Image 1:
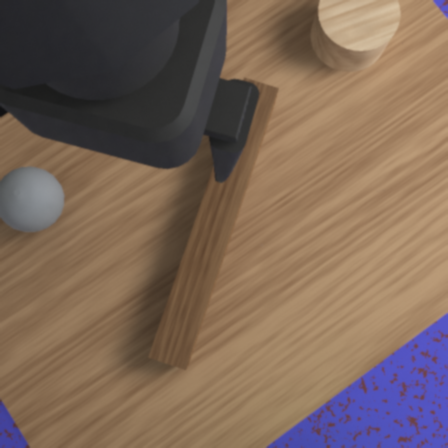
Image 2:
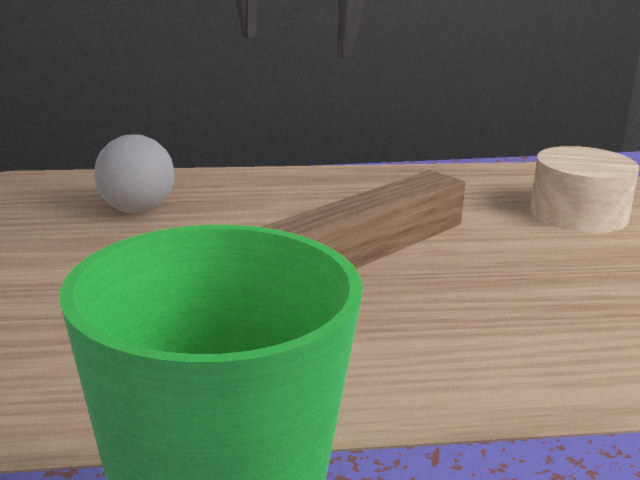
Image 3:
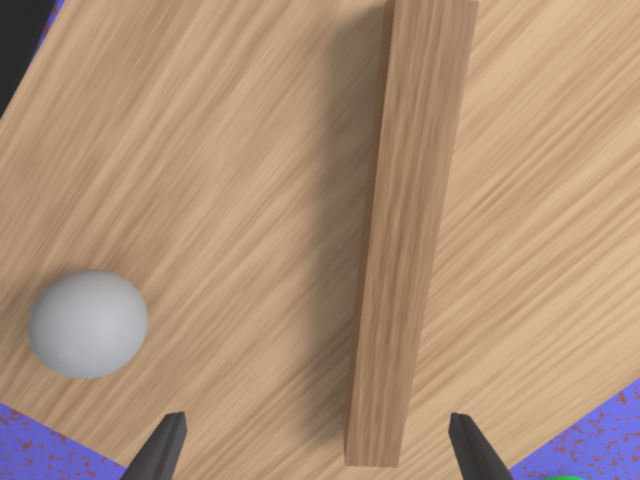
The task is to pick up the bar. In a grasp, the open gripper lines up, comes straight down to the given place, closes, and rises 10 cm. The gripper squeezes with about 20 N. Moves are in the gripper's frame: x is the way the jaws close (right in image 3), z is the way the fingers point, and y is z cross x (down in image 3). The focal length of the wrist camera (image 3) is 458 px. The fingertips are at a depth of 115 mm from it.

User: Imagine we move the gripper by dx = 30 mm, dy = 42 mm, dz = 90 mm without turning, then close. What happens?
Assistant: It's held firmly, and lifts cleanly.

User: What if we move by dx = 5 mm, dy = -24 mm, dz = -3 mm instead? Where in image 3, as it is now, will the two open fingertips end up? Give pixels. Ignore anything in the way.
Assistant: (193, 348) and (487, 349)
